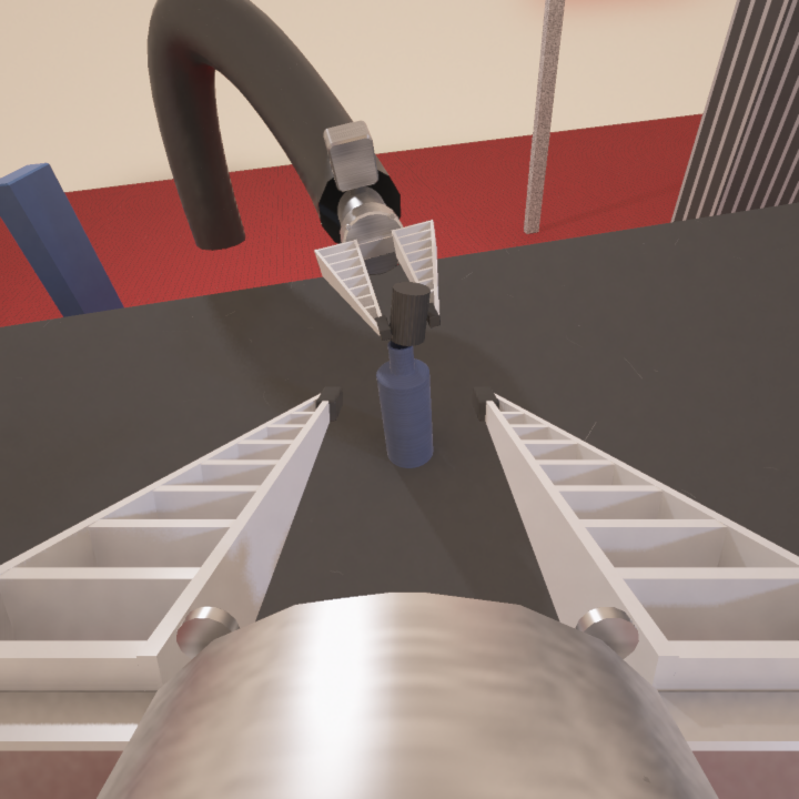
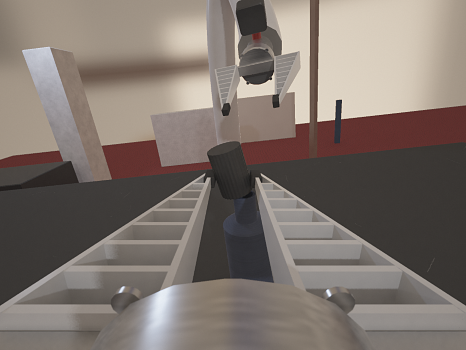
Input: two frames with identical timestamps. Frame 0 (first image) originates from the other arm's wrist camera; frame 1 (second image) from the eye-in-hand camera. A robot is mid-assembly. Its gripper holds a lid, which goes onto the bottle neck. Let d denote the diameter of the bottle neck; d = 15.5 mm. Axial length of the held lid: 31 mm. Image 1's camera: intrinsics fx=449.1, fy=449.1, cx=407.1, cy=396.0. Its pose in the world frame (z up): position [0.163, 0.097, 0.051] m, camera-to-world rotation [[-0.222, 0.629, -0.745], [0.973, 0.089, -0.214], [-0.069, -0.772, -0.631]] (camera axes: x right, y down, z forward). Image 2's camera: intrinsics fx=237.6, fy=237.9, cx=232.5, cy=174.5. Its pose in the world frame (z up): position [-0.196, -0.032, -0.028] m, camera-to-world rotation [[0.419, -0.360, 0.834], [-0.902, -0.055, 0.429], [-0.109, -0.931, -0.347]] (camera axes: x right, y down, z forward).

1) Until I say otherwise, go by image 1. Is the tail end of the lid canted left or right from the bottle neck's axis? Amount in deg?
9° right

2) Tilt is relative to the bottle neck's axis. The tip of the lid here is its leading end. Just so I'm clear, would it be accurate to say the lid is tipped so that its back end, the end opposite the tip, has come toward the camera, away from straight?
No

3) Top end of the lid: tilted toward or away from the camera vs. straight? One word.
away
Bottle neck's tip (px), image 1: [400, 343]
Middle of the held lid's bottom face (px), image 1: [406, 337]
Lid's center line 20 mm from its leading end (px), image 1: [409, 307]
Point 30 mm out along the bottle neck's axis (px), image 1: [396, 299]
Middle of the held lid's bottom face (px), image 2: [237, 190]
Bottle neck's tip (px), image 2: [243, 194]
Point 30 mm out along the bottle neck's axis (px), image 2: [239, 151]
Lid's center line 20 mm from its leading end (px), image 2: [228, 164]
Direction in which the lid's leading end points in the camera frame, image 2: [0.28, 0.87, 0.40]
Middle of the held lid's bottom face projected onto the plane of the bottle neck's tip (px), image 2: [237, 194]
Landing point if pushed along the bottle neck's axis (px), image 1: [407, 342]

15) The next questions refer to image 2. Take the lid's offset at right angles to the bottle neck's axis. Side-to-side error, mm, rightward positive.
-4 mm

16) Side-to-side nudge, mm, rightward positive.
4 mm
